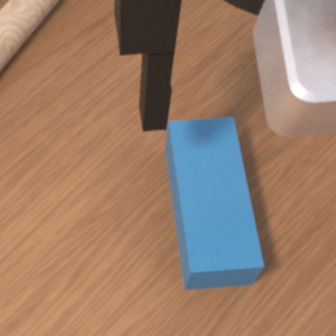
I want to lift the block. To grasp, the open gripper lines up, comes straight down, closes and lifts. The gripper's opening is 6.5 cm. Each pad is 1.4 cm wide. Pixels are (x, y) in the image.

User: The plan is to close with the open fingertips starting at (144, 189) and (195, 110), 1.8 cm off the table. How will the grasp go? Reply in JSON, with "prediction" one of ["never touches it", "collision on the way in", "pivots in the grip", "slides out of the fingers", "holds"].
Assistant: {"prediction": "slides out of the fingers"}
